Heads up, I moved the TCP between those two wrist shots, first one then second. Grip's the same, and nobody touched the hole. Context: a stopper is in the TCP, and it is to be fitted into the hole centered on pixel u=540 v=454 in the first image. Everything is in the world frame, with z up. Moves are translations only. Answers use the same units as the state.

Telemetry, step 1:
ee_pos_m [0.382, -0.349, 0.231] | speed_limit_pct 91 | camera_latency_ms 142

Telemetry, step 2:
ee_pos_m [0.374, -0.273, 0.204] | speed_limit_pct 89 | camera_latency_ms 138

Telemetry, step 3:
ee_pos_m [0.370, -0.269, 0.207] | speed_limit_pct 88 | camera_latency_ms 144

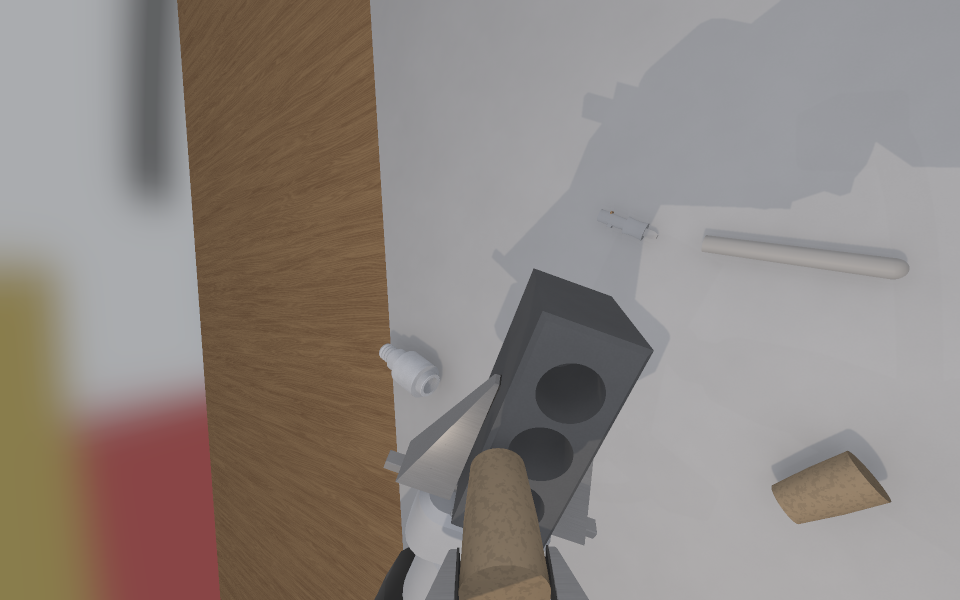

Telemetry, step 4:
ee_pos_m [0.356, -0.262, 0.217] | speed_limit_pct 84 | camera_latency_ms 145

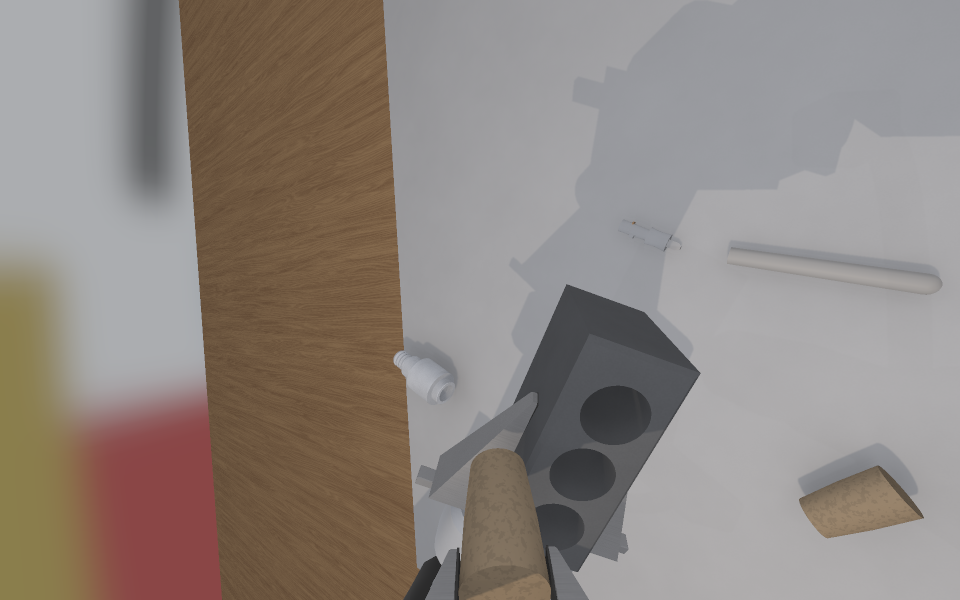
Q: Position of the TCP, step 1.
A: [0.382, -0.349, 0.231]
